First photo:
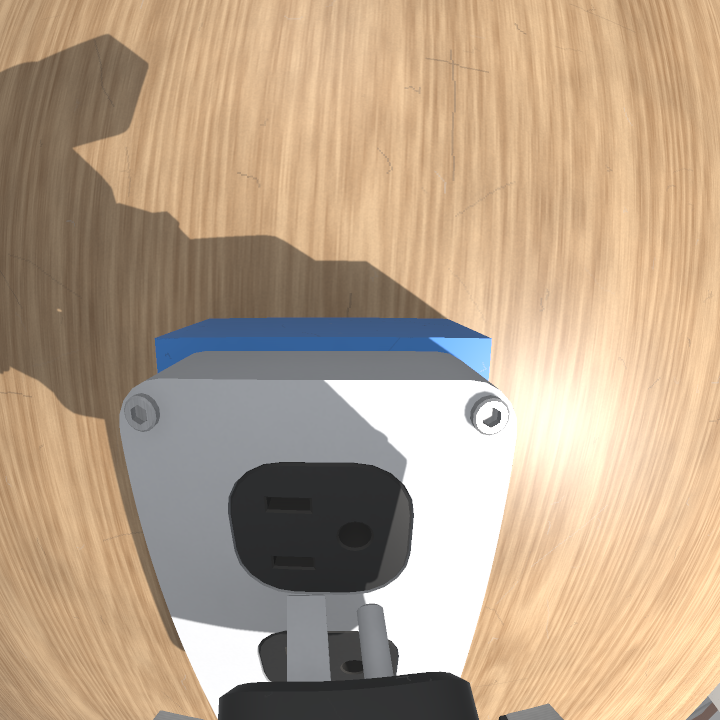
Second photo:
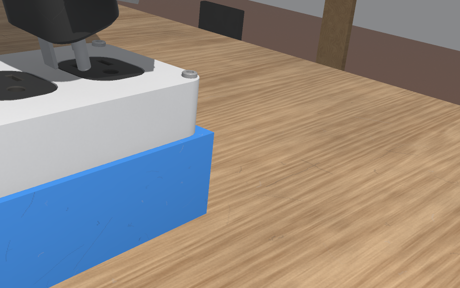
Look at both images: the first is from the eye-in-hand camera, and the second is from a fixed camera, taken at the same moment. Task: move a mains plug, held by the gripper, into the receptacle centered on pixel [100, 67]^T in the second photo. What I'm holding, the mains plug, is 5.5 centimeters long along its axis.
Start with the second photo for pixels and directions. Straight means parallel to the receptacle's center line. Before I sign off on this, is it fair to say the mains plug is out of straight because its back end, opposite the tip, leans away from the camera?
No
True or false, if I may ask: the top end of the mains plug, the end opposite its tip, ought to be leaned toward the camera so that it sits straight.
False
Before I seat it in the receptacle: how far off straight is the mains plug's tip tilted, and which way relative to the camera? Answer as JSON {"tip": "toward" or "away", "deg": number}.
{"tip": "away", "deg": 14}
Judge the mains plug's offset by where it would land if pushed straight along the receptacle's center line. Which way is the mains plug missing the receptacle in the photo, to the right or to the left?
It's missing it to the left.
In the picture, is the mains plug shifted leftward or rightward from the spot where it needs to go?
It's shifted leftward.
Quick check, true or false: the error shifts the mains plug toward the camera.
True
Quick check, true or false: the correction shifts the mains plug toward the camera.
False
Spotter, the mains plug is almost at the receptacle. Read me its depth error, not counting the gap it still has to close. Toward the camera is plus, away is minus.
+10.9 mm
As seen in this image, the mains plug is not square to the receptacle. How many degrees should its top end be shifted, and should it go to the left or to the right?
11 degrees, to the right
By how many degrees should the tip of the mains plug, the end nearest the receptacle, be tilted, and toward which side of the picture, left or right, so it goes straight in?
11° to the left
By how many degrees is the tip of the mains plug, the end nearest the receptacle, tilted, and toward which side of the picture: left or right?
11° to the right
